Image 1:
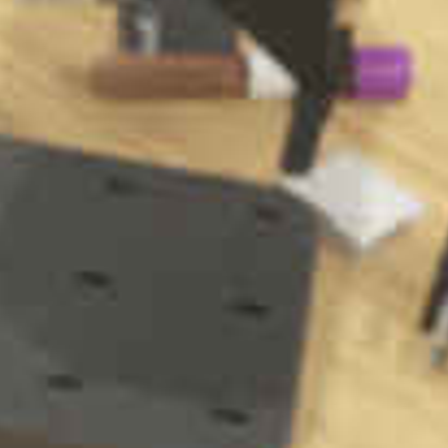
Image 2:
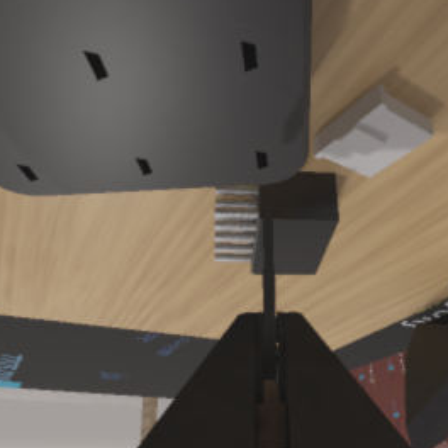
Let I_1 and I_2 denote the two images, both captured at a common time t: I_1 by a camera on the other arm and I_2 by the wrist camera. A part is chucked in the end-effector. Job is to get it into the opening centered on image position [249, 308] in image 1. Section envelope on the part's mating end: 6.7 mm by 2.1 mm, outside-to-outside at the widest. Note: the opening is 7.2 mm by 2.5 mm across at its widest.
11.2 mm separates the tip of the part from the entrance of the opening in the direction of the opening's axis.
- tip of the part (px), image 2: x=267, y=210
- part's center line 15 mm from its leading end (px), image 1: x=308, y=117
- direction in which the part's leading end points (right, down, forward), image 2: [-0.02, -0.94, 0.34]
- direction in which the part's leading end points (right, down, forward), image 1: [-0.07, 0.67, 0.74]
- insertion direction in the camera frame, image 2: [-0.03, -0.93, 0.36]
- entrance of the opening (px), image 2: x=144, y=166
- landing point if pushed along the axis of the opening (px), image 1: x=283, y=214
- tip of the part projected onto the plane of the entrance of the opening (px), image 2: x=266, y=168

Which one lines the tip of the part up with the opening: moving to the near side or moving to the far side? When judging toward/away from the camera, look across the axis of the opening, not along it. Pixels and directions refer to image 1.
near side

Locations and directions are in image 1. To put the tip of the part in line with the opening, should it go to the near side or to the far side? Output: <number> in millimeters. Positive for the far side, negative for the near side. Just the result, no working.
-28
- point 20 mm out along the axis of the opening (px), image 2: x=139, y=244
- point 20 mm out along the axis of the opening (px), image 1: x=266, y=234
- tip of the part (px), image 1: x=293, y=174

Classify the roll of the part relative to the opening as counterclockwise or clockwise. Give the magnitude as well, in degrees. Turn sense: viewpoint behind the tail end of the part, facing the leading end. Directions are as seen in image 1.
clockwise, 3 deg
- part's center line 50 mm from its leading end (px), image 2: x=271, y=436

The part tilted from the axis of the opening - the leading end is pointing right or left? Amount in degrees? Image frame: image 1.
left, 1 deg

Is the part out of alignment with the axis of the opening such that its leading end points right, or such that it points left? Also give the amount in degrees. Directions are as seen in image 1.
left, 1 deg

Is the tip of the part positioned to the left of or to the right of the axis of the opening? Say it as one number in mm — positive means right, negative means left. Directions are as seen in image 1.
2

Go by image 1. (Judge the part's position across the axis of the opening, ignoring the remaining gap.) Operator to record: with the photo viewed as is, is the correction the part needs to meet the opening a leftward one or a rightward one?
Leftward
